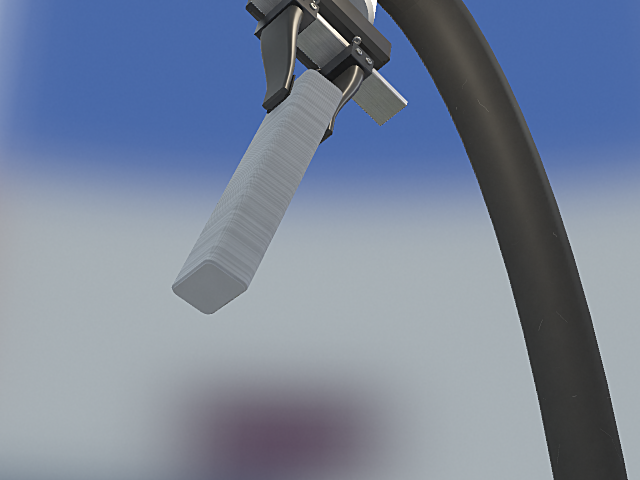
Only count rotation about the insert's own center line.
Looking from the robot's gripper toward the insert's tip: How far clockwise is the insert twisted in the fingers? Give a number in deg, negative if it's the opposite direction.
7
